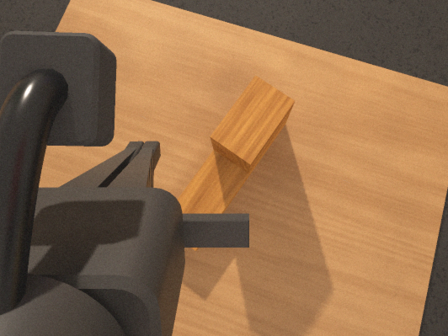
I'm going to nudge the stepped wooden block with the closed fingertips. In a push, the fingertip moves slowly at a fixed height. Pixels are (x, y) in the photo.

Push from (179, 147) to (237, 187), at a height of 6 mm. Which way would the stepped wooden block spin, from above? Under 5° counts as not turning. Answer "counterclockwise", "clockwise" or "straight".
counterclockwise
